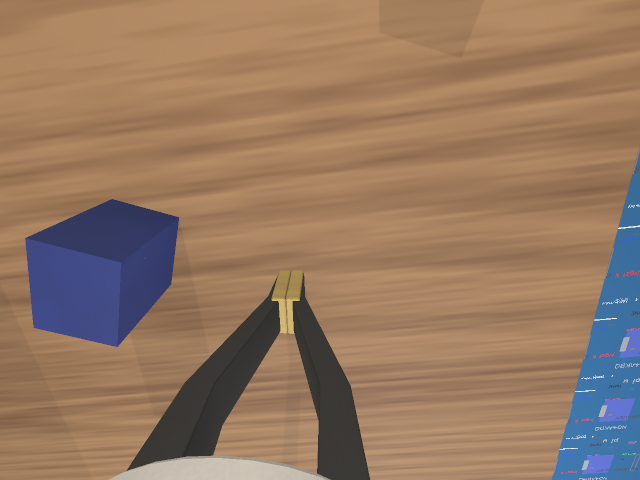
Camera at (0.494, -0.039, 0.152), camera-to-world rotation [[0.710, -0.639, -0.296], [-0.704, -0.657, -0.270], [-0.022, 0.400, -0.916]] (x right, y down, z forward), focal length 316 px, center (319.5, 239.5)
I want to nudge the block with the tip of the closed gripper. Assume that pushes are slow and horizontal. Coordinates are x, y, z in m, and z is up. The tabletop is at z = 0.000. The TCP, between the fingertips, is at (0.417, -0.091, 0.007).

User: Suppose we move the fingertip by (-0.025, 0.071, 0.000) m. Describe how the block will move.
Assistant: It slides, and turns counterclockwise by about 30° (seen from above).
